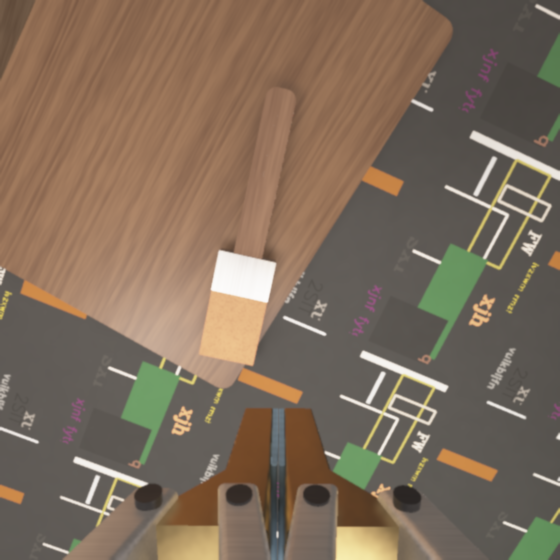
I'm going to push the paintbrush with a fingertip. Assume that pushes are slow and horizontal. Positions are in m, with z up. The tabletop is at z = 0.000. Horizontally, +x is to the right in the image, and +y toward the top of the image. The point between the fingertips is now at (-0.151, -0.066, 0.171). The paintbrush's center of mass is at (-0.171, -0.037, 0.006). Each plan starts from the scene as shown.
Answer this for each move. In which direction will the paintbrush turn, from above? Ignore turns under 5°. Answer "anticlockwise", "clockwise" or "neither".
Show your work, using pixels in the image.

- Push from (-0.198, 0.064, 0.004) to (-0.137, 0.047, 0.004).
Center of mass: (249, 252)
Path: (201, 84) to (302, 113)
Looking along the push, its line passes 0.090 m left of the center of mass.
Pushing on the left turns it clockwise.
Answer: clockwise

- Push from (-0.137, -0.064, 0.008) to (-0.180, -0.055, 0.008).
Center of mass: (249, 252)
Path: (301, 294) to (234, 279)
Looking along the push, its line passes 0.020 m left of the center of mass.
Pushing on the left turns it clockwise.
Answer: clockwise

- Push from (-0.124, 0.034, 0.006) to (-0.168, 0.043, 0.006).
Center of mass: (249, 252)
Path: (323, 136) to (252, 119)
Looking along the push, its line passes 0.079 m right of the center of mass.
Pushing on the right turns it counterclockwise.
Answer: anticlockwise

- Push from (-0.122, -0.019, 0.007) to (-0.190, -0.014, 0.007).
Center of mass: (249, 252)
Path: (325, 225) to (217, 216)
Looking along the push, its line passes 0.021 m right of the center of mass.
Pushing on the right turns it counterclockwise.
Answer: anticlockwise

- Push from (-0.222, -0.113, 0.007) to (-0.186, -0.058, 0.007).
Center of mass: (249, 252)
Path: (174, 364) to (226, 285)
Looking along the push, its line passes 0.001 m left of the center of mass.
The fingertip meets that side 69° from head-on, so it slides along it, and the force ends up right of the center of mass.
That turns it counterclockwise.
Answer: anticlockwise
